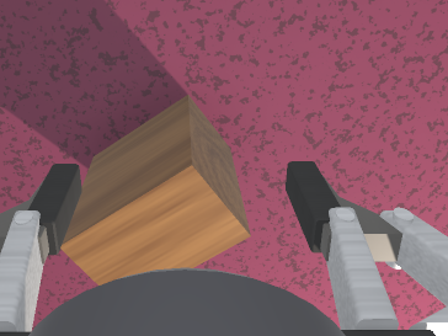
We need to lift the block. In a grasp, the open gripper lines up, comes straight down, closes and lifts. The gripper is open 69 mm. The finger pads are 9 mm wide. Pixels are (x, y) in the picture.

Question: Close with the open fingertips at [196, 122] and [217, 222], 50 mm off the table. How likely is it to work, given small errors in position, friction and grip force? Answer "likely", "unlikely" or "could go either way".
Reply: could go either way
